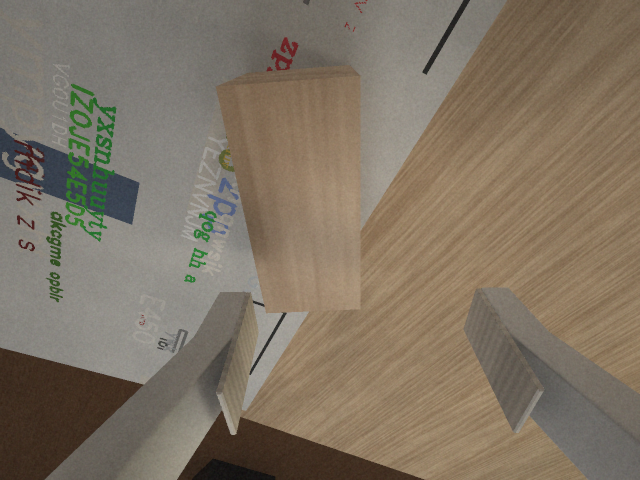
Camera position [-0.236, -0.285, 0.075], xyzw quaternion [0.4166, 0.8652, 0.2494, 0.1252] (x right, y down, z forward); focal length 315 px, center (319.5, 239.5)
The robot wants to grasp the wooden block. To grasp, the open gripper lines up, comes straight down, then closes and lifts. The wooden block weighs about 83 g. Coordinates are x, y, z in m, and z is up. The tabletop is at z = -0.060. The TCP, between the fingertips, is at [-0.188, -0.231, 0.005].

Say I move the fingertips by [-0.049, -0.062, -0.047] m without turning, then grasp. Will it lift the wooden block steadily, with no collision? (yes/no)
no

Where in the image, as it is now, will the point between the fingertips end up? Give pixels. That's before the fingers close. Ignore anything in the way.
[303, 17]

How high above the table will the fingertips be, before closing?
0.017 m

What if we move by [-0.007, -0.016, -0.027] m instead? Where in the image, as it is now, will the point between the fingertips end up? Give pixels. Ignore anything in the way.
[334, 223]

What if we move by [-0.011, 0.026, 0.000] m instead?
[443, 328]

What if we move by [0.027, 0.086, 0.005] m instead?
[469, 448]

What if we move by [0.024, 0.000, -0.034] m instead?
[316, 284]

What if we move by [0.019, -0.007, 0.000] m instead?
[306, 333]
